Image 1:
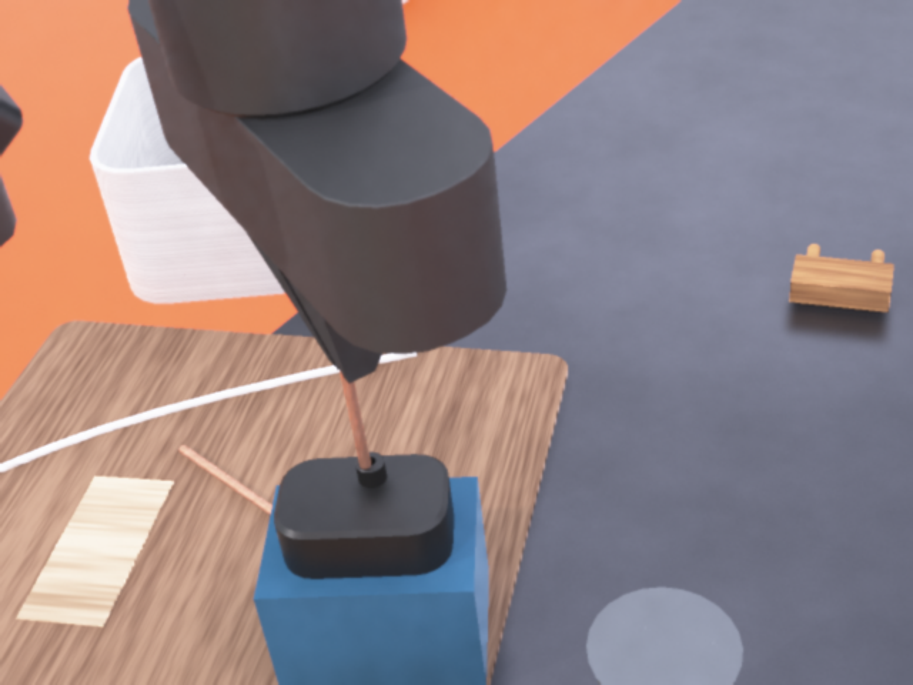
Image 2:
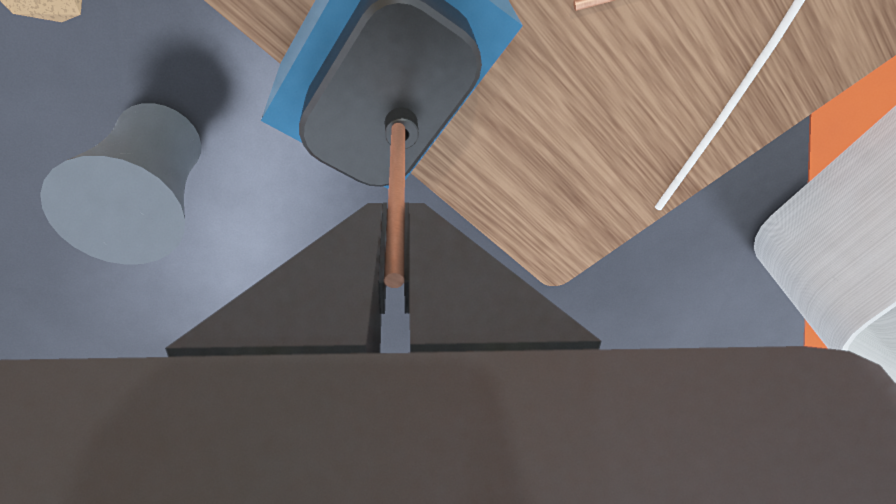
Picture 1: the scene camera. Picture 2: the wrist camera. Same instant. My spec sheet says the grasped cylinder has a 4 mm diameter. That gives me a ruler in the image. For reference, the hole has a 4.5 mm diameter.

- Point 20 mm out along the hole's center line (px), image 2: [404, 169]
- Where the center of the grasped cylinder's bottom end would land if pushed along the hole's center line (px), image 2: [398, 128]
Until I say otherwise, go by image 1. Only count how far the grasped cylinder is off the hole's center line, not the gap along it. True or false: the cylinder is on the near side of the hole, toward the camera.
True
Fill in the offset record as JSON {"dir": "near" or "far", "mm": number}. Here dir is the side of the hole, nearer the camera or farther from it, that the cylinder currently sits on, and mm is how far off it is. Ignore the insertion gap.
{"dir": "near", "mm": 1.8}
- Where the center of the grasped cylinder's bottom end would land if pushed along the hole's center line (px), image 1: [365, 465]
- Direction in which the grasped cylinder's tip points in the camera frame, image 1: [0.10, 0.75, 0.65]
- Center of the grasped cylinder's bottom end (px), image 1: [365, 464]
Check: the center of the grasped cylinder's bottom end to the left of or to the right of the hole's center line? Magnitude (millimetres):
Left, 1.6 mm
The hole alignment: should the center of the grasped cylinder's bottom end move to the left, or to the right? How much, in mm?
Right, 1.6 mm
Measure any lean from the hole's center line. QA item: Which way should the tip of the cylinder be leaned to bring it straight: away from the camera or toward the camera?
The tip should be leaned 2.4° toward the camera.
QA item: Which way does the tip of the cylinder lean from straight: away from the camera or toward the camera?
The tip leans 2.4° away from the camera.
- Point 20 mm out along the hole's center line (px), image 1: [361, 418]
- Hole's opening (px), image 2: [401, 134]
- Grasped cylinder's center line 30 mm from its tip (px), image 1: [352, 401]
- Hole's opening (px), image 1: [369, 461]
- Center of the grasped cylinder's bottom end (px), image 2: [398, 129]
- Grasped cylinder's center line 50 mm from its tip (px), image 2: [395, 225]
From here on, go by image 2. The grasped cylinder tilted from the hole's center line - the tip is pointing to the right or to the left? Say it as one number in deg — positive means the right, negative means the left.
2.0
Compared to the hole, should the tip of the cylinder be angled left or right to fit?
Left.
